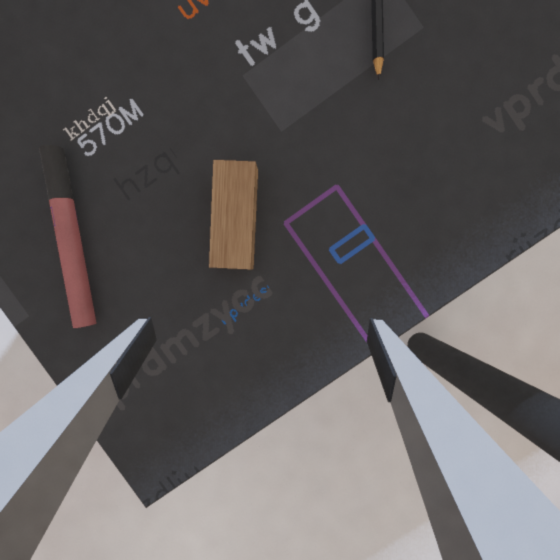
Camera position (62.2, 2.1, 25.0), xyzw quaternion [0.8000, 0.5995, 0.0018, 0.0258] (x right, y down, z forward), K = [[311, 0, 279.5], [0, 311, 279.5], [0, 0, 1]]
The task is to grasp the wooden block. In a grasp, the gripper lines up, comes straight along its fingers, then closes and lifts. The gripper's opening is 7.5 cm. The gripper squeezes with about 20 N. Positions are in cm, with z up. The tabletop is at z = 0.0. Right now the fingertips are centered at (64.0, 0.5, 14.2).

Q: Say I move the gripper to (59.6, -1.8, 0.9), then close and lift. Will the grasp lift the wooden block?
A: Yes

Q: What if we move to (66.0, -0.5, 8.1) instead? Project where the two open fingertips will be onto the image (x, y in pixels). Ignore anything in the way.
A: (194, 346) and (331, 347)

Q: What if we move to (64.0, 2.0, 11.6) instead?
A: (213, 307) and (387, 307)

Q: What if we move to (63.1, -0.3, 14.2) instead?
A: (123, 310) and (337, 310)

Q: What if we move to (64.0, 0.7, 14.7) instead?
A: (152, 330) and (377, 331)
